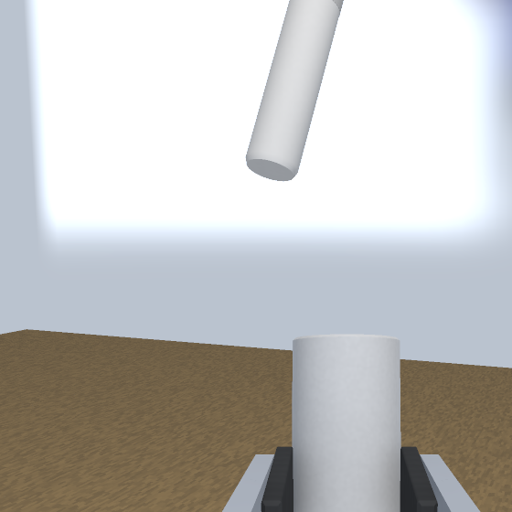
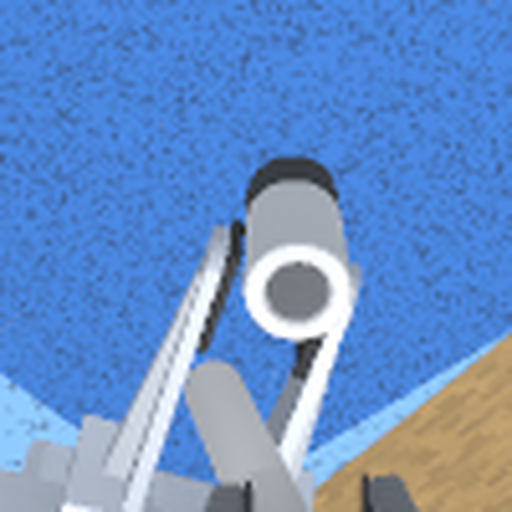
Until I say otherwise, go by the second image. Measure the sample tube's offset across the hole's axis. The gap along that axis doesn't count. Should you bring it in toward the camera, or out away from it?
In toward the camera
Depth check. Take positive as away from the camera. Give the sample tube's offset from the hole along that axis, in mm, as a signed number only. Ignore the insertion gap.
+1.6
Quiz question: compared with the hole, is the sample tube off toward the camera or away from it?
Away from it
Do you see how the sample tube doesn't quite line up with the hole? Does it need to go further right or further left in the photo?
It needs to go further right.
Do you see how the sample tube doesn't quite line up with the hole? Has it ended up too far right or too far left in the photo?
It's ended up too far left.
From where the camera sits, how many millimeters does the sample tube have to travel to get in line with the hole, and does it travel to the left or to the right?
12.8 mm, to the right
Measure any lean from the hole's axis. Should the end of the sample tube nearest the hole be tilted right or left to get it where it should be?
right
